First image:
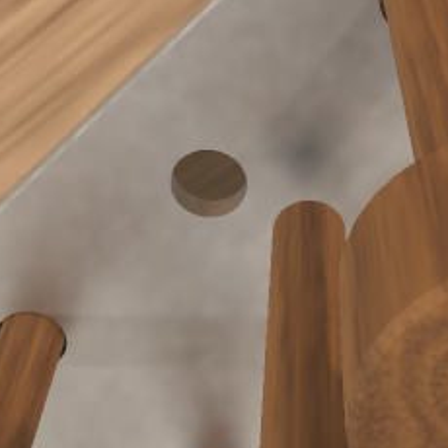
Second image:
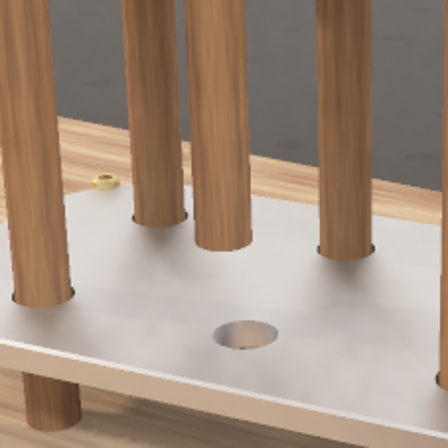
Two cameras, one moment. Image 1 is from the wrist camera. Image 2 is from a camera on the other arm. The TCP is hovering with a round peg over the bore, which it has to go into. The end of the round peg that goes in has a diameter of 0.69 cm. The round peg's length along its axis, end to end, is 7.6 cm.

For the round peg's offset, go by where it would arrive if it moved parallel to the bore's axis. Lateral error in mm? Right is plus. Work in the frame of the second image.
-2 mm

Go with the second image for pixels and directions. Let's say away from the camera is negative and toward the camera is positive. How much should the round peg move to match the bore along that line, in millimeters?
+10 mm

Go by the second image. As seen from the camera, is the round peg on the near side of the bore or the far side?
far

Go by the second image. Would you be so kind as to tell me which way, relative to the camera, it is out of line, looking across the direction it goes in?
Away from the camera
